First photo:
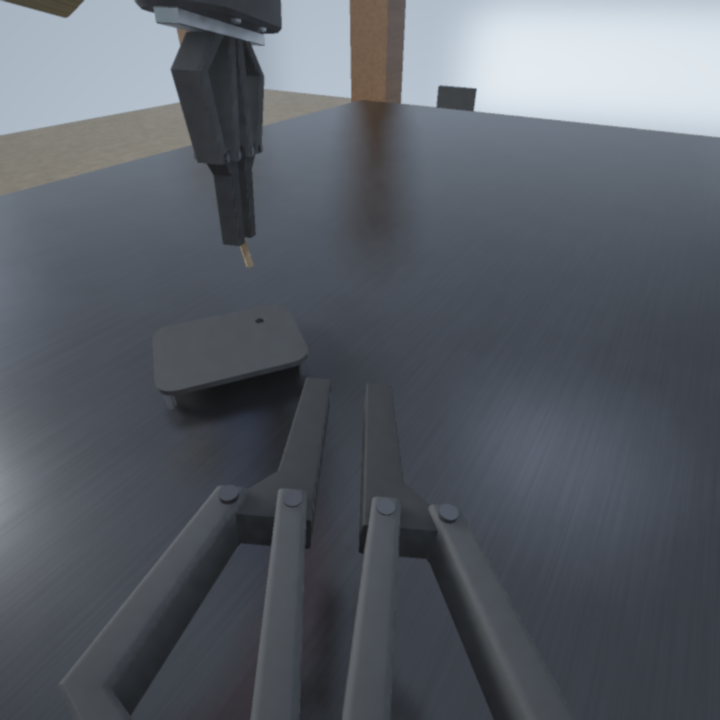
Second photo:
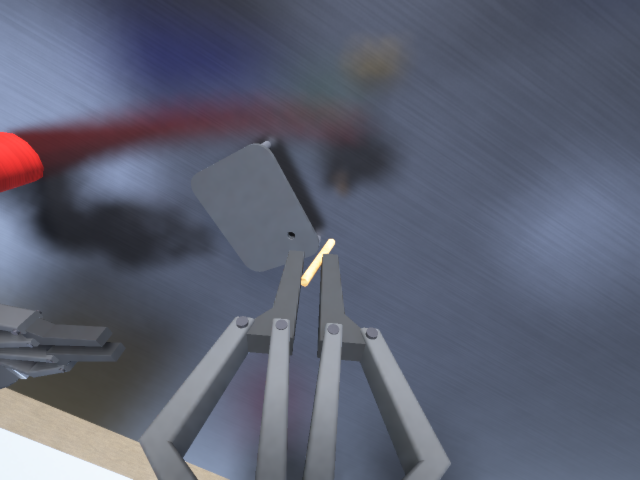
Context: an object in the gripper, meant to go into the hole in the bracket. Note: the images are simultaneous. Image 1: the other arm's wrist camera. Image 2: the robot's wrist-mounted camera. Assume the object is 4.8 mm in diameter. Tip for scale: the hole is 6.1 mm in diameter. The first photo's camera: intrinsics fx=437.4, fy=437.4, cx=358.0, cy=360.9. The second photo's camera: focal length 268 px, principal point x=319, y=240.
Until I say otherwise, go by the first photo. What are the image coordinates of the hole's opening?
x=259, y=320
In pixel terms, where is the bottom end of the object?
x=249, y=265
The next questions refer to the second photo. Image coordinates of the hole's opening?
x=291, y=235
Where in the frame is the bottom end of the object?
x=331, y=242
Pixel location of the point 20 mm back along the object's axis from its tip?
x=320, y=258
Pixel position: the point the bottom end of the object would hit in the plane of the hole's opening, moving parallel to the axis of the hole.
x=335, y=224
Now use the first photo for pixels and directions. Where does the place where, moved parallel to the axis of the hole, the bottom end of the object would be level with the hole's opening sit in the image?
x=255, y=294
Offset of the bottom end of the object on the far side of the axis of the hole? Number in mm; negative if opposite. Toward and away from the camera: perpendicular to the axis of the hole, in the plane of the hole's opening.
35.4
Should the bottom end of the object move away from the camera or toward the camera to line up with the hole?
Toward
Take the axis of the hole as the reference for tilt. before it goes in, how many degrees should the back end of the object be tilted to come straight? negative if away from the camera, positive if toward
-10°
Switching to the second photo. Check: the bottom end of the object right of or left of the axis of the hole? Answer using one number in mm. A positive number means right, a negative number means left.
27.5
